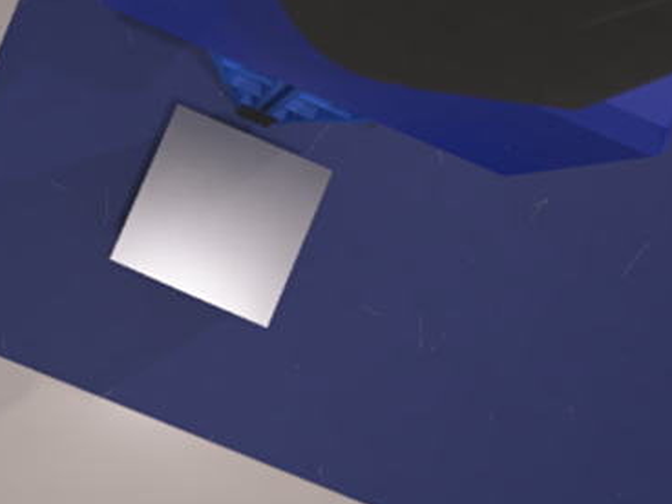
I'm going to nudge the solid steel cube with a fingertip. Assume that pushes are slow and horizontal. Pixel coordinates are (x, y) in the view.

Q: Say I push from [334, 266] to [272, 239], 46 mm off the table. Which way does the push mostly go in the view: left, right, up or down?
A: left

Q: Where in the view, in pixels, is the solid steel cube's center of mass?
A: [214, 215]

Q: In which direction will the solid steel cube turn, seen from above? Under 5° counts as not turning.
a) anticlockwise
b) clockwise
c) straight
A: c
